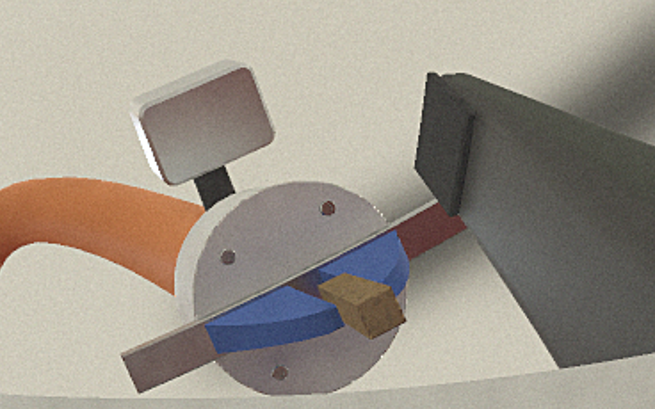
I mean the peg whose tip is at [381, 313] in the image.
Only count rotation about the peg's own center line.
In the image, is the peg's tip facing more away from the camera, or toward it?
toward
